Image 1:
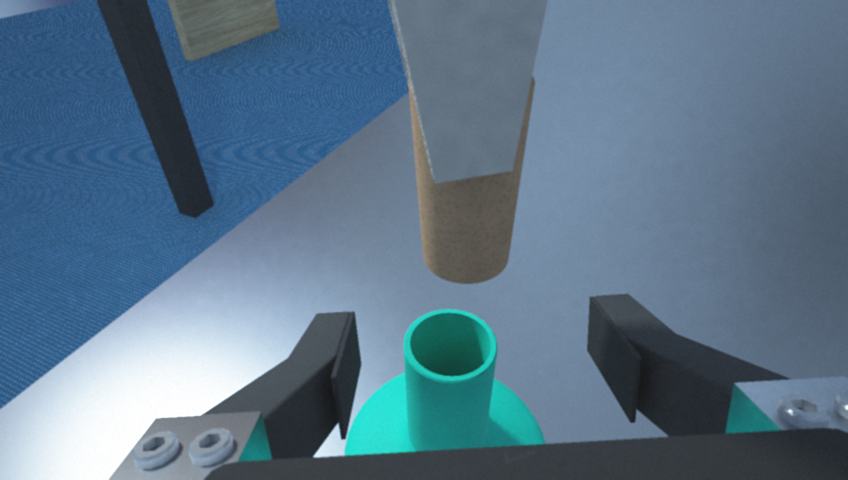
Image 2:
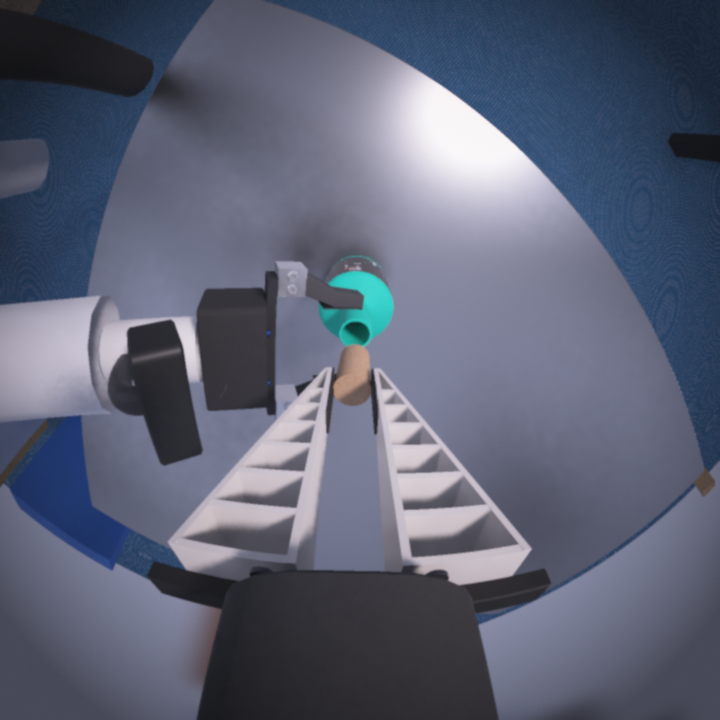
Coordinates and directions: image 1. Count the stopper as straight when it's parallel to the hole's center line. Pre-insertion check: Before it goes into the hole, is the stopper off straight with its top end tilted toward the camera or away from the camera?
Its top end is tilted 2° toward the camera.
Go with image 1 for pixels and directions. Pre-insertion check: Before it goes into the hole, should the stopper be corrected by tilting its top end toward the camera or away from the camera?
Its top end should be tilted 2° away from the camera.
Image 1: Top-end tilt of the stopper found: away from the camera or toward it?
The top end is tilted 2° toward the camera.
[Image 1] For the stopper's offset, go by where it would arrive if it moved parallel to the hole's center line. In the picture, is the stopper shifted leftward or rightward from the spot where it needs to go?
It's shifted rightward.
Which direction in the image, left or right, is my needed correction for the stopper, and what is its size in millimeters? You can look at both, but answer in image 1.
Left, 2.4 mm
